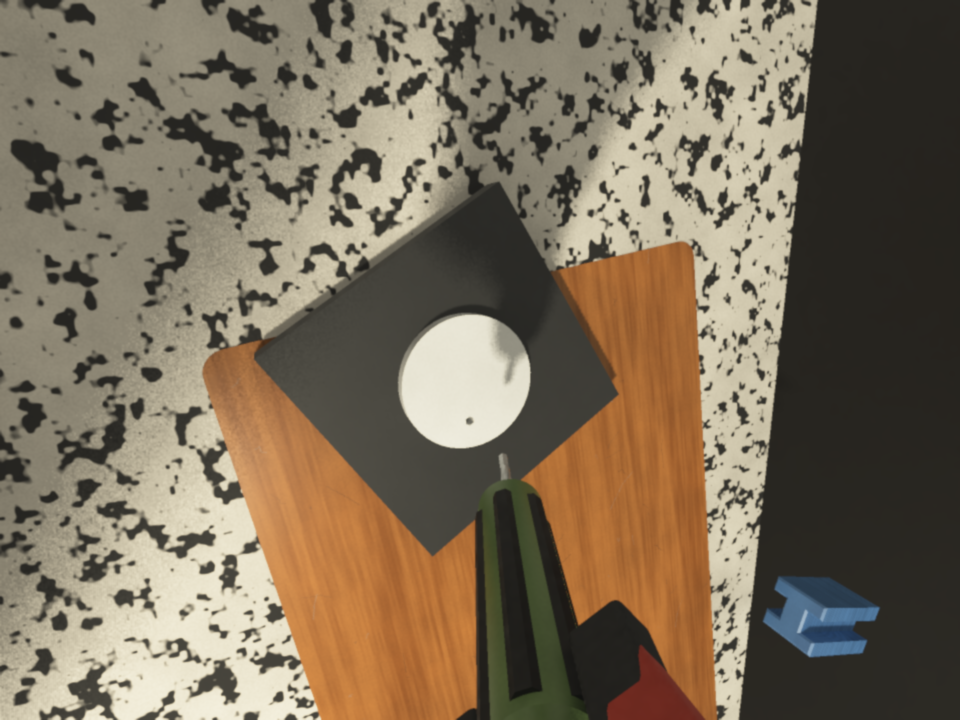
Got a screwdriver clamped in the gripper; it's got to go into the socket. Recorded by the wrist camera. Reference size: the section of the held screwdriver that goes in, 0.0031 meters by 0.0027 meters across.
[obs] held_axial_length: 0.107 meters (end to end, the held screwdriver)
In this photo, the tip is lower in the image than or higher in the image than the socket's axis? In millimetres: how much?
1.9 mm lower
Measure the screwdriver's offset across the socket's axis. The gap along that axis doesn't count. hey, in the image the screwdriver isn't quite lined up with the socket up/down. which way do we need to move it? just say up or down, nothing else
up
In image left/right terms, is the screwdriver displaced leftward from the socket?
Yes
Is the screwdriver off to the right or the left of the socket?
It's off to the left.
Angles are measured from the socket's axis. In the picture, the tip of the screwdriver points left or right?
right
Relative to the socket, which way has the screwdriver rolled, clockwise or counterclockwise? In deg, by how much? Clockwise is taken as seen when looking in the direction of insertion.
Unclear from this view: probably between 9° clockwise and 23° counterclockwise. I'd look again from closer, or from another side.
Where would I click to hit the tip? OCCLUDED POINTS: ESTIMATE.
[503, 457]
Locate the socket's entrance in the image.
[470, 420]
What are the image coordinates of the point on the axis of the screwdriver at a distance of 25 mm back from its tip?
[508, 491]
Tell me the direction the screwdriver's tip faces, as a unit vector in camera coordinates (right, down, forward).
[-0.02, -0.22, 0.98]
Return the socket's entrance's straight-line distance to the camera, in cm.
20.6 cm
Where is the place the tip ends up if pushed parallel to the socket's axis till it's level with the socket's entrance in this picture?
[468, 425]
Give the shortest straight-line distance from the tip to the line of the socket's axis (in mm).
2.0
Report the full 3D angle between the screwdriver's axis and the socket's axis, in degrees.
21
